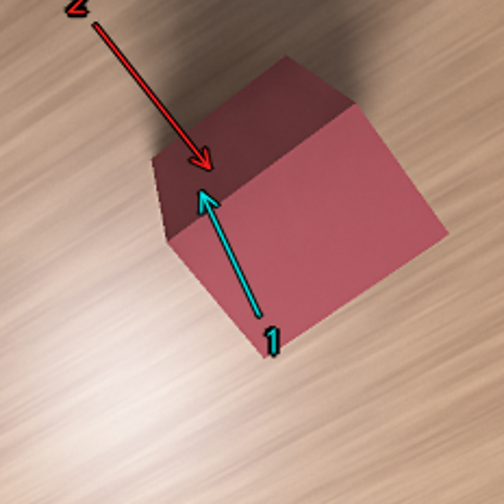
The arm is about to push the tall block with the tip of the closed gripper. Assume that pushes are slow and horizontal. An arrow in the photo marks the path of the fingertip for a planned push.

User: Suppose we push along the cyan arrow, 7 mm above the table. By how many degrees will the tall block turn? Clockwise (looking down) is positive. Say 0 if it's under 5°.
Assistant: 40

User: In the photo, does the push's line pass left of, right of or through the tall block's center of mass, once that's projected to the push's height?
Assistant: Left of it

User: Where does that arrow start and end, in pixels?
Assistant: From (259, 315) to (201, 193)
